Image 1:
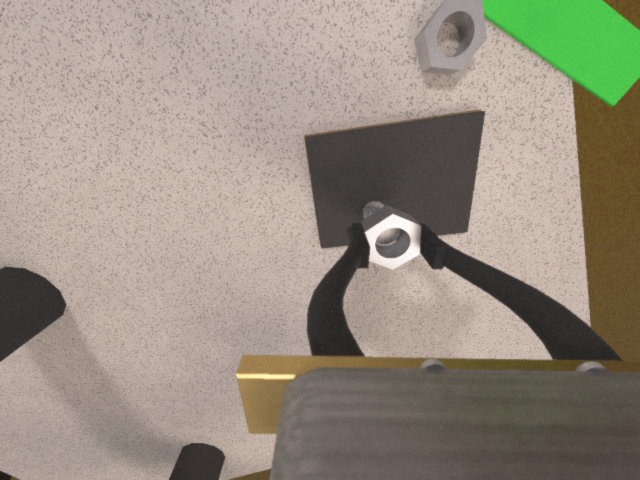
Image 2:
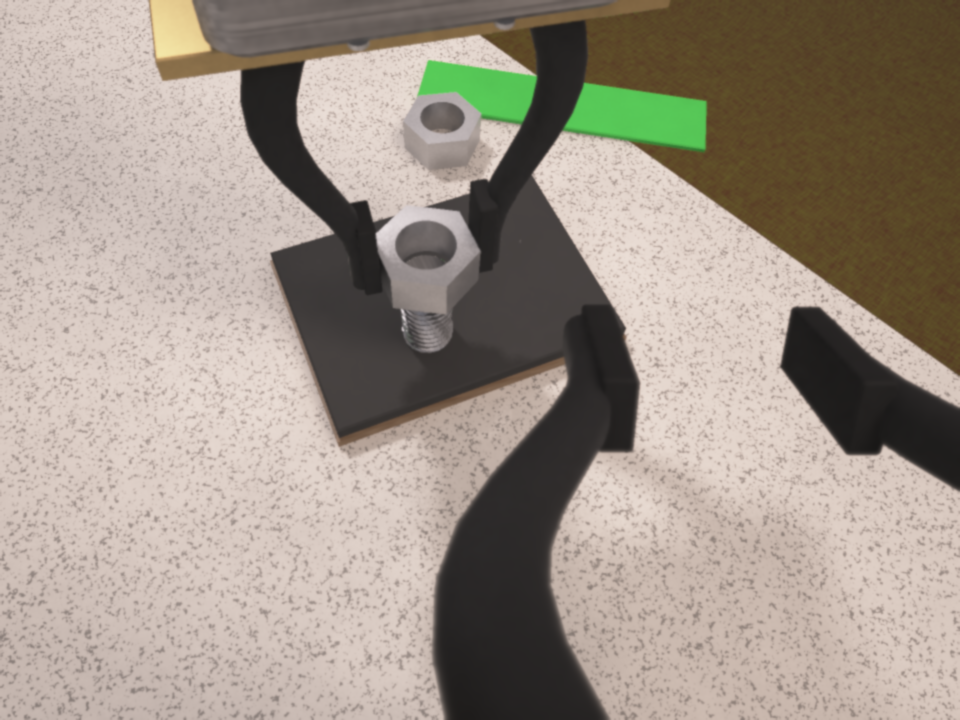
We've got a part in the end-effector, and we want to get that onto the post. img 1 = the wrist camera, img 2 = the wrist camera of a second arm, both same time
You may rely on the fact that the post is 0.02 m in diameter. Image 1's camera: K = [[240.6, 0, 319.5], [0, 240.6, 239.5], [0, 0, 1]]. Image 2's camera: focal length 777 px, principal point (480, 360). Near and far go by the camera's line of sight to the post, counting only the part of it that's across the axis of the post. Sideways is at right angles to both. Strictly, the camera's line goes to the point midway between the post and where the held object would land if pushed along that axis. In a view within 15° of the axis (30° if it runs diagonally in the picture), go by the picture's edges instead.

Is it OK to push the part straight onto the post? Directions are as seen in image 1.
Yes. It's lined up and straight, so push it straight on.
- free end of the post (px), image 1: (385, 231)
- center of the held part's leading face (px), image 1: (386, 231)
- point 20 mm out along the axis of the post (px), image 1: (393, 245)
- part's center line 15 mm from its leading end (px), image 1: (391, 242)
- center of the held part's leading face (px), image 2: (426, 274)
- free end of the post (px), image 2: (426, 275)
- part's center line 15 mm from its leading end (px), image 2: (426, 248)
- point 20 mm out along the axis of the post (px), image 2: (425, 240)
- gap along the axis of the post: 0.3 mm
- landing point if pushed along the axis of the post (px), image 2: (426, 274)
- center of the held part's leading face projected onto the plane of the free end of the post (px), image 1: (385, 231)
